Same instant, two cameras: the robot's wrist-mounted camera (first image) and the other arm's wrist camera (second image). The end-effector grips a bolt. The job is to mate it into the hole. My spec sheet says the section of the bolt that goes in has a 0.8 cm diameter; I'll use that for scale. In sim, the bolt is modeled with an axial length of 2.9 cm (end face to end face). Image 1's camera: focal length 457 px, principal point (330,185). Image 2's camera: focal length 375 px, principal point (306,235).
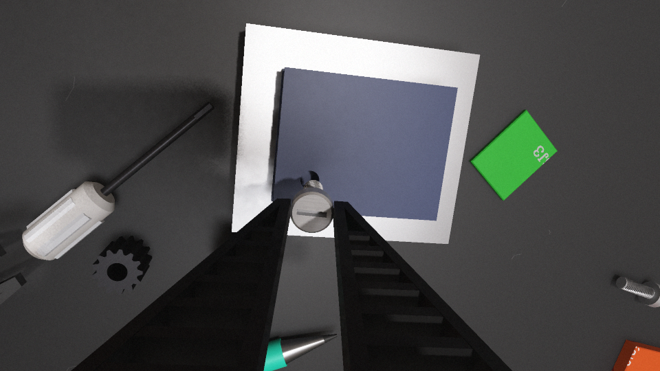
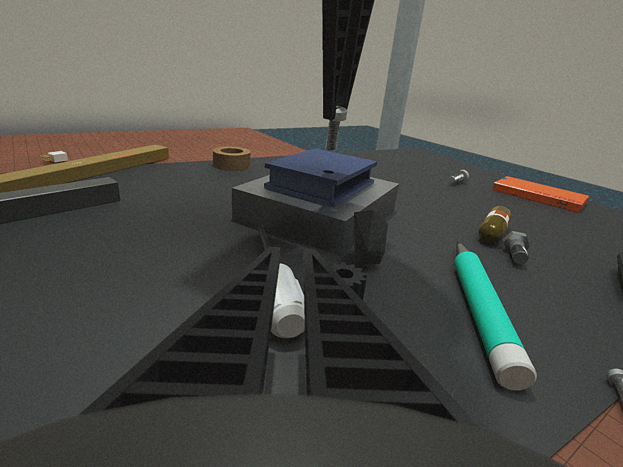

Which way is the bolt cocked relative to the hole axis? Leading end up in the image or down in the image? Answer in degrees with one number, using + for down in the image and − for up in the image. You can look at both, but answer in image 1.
-4

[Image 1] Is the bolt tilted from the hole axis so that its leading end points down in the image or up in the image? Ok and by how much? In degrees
Up, 4°

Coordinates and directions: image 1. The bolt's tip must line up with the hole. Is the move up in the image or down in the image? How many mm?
0 mm

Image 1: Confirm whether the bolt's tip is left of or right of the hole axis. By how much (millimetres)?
Left, 1 mm

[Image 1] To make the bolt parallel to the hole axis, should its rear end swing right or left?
Right
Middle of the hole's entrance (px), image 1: (309,180)
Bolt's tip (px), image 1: (313,188)
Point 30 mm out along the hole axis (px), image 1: (318,195)
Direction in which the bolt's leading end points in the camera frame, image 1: [-0.02, -0.29, 0.96]
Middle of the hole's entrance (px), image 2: (328,171)
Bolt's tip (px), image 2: (330,149)
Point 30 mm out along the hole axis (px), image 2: (332,130)
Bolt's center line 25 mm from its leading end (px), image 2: (335,114)
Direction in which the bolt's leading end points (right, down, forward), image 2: [-0.09, 0.82, 0.56]
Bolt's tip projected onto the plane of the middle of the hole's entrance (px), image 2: (328,172)
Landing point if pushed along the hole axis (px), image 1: (308,180)
